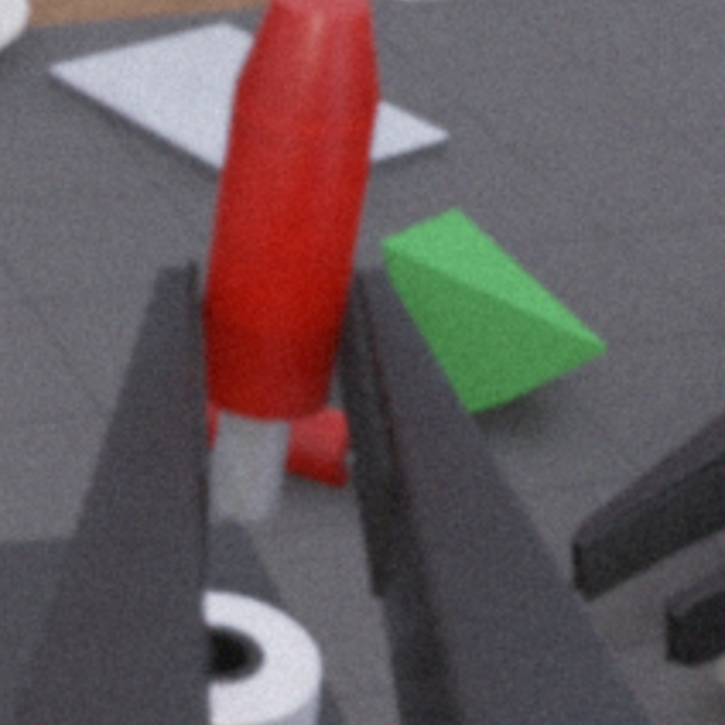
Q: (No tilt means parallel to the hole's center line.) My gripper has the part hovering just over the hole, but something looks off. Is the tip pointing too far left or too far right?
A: Too far left.
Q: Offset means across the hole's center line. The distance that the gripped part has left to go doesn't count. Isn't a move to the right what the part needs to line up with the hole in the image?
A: No
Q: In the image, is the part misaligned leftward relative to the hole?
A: No
